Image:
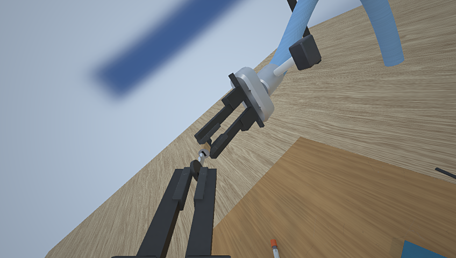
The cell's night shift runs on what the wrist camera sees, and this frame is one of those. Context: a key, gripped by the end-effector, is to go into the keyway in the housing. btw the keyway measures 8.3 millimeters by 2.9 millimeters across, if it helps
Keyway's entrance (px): (204, 153)
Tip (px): (202, 154)
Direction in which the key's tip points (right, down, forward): [0.01, -0.31, 0.95]
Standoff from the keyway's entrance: 9 mm
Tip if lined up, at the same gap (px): (203, 157)
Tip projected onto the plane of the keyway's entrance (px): (203, 150)

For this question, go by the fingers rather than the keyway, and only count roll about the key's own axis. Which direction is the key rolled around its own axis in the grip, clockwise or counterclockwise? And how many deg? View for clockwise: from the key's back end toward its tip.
Hard to tell from this view: probably between 18° counterclockwise and 61° counterclockwise. I'd look again from closer, or from another side.

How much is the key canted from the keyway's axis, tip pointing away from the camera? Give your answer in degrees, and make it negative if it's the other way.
3

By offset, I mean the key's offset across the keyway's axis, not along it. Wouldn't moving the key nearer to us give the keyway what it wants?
No

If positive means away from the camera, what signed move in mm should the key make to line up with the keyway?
+4 mm

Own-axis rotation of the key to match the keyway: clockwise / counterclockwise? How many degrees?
Can't tell exactly from this view: probably between 13° clockwise and 29° counterclockwise. A closer look or another angle would help.
